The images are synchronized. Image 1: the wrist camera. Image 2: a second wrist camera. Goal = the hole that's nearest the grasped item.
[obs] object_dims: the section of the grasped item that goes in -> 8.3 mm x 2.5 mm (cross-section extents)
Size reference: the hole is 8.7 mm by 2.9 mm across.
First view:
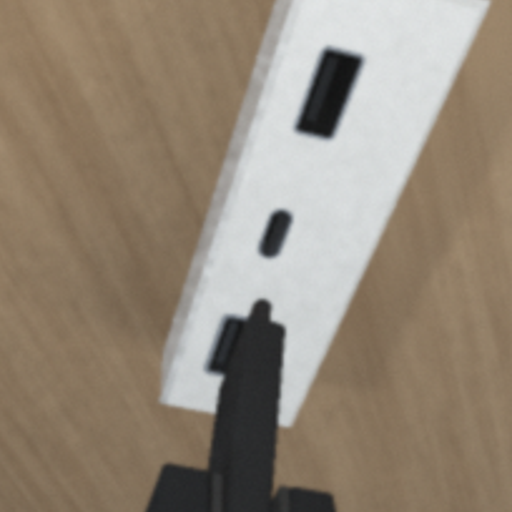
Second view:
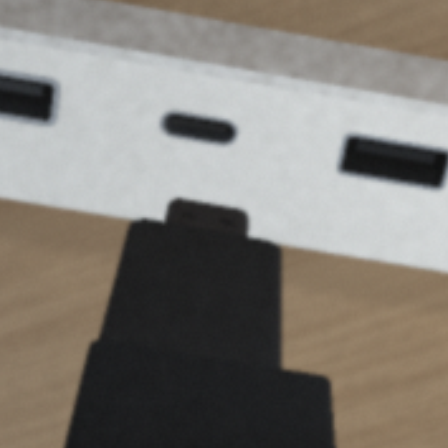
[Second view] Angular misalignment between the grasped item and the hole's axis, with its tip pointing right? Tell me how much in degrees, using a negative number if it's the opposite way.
0
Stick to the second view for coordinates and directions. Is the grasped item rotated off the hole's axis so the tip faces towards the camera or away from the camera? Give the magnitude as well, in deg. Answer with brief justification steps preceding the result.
Tip at (208, 212)
20 mm back along its center line: (192, 335)
If it were straight, that would be at (188, 353)
The difference has a component of 17.6 px towards the camera
At about 9.51 px/mm, that's 17.6 / 9.51 = 1.9 mm
Its tail end leans asin(1.9 / 20) = 5° that way, so its tip points away from the camera
Final answer: Away, 5°
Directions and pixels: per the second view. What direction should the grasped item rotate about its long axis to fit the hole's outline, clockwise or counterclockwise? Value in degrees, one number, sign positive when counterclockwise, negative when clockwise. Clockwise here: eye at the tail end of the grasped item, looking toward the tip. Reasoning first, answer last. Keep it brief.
Across its tip, its midline runs from (167, 205) to (248, 220)
Matched to the hole, that would run from (167, 206) to (248, 219)
So it's rolled about 1° clockwise
Final answer: 1
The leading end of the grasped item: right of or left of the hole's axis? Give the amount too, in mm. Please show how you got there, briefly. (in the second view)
Tip at (208, 212), hole at (199, 128)
Gap along the axis ≈ 22.4 mm
Pushed straight in, it lands at (223, 103)
Its miss has a component of 20.6 px right
Scale that way ≈ 8.39 px/mm
Offset = 20.6 / 8.39 = 2.5 mm
Final answer: Right, 2.5 mm
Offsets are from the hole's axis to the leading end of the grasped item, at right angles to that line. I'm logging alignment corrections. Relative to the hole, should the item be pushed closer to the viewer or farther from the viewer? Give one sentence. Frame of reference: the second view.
It should be pushed farther from the viewer.
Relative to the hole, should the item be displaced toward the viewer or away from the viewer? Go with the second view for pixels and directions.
Away from the viewer
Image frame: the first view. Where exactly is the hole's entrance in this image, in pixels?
(275, 234)
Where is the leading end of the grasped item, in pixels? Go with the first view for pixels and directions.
(255, 320)
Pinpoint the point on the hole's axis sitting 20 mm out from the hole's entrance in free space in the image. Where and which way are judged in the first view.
(279, 326)
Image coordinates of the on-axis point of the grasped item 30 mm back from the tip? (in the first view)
(235, 500)
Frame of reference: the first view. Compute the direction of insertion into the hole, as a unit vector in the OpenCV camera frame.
[0.00, -0.70, 0.71]
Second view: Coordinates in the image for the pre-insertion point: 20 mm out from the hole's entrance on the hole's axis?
(181, 227)
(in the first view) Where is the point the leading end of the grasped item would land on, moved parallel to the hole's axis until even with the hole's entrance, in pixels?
(253, 215)
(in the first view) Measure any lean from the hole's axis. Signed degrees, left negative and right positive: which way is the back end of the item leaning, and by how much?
-5°
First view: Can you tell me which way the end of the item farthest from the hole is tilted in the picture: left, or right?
Left
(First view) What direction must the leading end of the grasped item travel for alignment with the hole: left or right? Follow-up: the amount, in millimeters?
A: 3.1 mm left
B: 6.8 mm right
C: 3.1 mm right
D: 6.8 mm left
C
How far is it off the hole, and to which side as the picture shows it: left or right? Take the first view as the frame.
3.1 mm to the left
